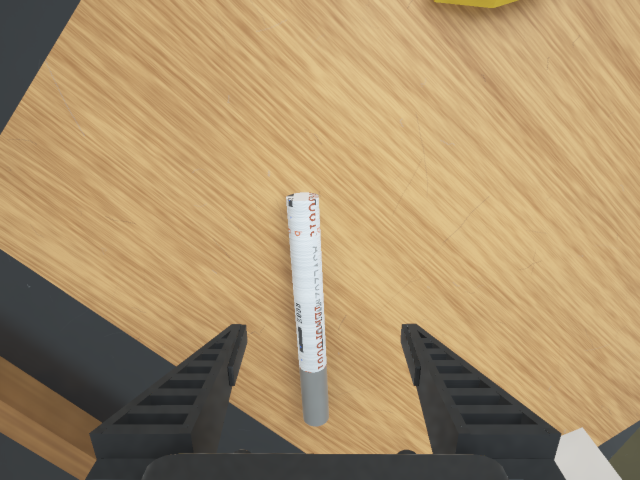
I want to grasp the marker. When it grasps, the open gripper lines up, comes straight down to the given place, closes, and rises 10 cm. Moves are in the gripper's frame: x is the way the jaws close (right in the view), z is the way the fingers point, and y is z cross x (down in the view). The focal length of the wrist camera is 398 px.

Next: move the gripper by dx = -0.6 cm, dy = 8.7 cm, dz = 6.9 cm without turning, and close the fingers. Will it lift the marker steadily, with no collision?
Yes
